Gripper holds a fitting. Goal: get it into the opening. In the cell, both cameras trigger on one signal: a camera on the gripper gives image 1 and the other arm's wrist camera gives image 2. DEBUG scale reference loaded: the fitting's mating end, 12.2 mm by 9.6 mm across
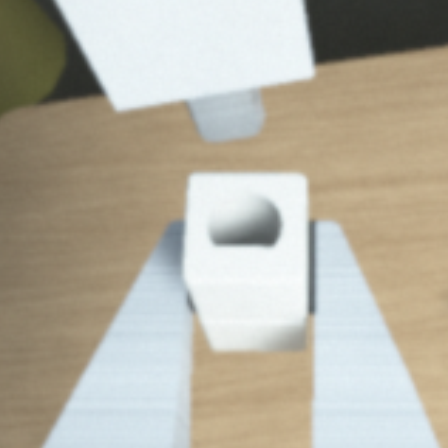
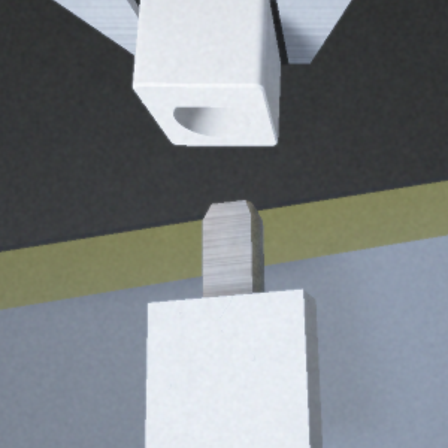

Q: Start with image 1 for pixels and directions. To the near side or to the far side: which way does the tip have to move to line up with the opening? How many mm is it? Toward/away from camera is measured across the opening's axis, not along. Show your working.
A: Image 1: tip at (232, 126), opening at (245, 225)
Image 2: tip at (232, 206), opening at (212, 119)
Let g be the gap along the axis, d the offset away from image 1's camera, and s the offset to the right in image 1
s ≈ 1.2 mm
In image 1 it looks 17.4 mm out along the axis: 0.44 g + 0.9 d - 0.01 s = 17.4
In image 2 it looks 16.5 mm out along the axis: 0.89 g + 0.41 d + 0.21 s = 16.5
Solving: g = 12.1 mm, d = 13.5 mm
Final answer: 13.5 mm to the near side

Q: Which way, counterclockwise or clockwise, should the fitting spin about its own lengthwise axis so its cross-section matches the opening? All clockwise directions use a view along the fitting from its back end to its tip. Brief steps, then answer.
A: Across its tip, its midline runs from (208, 131) to (257, 122)
Matched to the opening, that would run from (208, 127) to (257, 126)
So it's rolled about 10° counterclockwise
Final answer: clockwise

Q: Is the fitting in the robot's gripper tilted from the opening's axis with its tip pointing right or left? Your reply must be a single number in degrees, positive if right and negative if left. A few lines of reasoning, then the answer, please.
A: Tip at (232, 126)
30 mm back along its center line: (198, 24)
If it were straight, that would be at (212, 19)
The difference has a component of 14.9 px left
At about 6.84 px/mm, that's 14.9 / 6.84 = 2.2 mm
Its back end leans asin(2.2 / 30) = 4° that way, so its tip points right
Final answer: 4

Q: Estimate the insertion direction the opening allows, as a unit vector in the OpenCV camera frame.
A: [-0.03, 0.33, 0.94]

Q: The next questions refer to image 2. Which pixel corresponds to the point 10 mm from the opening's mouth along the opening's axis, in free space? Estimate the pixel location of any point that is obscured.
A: (209, 170)

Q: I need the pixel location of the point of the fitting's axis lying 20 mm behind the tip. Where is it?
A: (234, 301)

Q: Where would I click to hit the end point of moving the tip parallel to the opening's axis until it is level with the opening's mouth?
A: (235, 151)

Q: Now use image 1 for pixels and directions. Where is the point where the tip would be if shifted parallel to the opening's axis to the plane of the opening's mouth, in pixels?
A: (239, 160)
